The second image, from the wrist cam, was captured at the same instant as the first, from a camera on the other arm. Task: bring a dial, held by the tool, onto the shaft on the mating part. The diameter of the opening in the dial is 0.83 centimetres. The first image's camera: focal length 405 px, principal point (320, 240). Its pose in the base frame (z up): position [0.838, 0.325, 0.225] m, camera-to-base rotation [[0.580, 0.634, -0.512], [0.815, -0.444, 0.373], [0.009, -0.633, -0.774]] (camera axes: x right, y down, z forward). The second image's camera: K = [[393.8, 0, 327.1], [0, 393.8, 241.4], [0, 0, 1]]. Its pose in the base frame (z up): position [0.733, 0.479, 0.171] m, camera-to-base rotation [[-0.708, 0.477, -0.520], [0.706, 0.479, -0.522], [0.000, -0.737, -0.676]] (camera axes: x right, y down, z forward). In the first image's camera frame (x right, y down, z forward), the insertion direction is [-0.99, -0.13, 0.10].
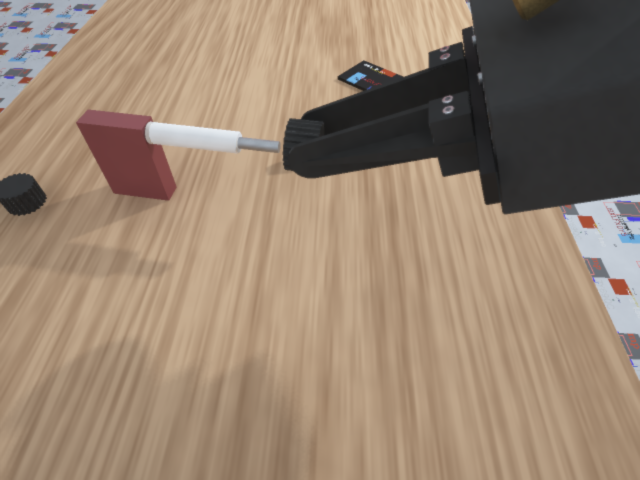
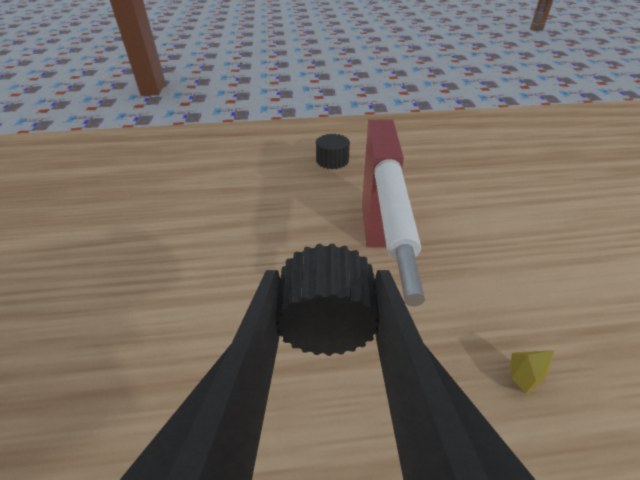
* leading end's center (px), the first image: (288, 144)
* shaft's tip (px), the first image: (279, 147)
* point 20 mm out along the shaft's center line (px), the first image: (307, 150)
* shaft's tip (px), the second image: (414, 300)
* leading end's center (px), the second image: (327, 277)
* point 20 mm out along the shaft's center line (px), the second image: (424, 344)
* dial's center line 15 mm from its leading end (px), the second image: (327, 316)
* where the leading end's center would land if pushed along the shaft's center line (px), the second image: (327, 243)
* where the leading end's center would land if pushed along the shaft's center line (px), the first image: (261, 141)

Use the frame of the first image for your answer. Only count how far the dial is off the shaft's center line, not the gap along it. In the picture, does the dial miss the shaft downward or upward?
It misses upward in the picture.

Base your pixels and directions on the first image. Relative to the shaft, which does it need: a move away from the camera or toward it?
away

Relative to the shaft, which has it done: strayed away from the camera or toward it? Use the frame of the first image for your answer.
toward

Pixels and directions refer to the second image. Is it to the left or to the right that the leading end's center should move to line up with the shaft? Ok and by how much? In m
right, 0.029 m

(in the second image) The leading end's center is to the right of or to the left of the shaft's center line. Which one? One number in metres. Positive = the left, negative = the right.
0.029
